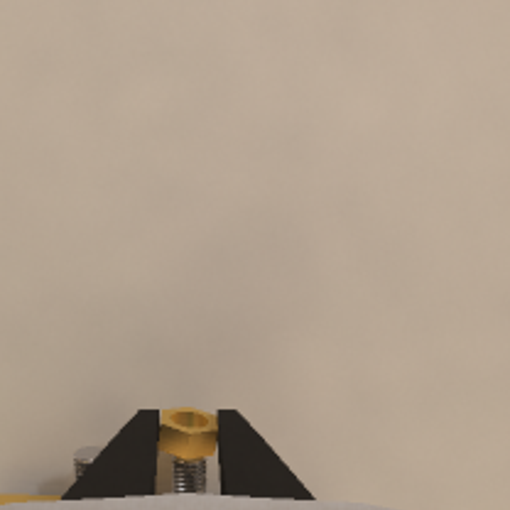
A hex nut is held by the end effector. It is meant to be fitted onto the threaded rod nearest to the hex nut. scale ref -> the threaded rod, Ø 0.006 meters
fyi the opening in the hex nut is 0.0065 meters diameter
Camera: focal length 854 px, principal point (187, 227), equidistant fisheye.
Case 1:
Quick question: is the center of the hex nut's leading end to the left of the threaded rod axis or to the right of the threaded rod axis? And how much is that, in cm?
Left, 0.1 cm

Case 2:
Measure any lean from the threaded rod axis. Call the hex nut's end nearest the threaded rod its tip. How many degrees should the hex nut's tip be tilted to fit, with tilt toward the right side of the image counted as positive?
7°

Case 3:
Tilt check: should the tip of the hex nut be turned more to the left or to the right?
right

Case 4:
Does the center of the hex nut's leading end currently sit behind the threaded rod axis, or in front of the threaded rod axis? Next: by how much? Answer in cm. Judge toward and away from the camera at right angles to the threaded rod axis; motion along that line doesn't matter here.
0.0 cm
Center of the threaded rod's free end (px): (189, 454)
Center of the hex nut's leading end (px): (186, 446)
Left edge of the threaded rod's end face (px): (172, 454)
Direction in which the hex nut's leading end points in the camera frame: [-0.12, 0.97, 0.20]
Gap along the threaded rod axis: 0.2 cm
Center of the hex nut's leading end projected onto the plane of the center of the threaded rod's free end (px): (186, 454)
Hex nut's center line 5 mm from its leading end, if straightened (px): (185, 419)
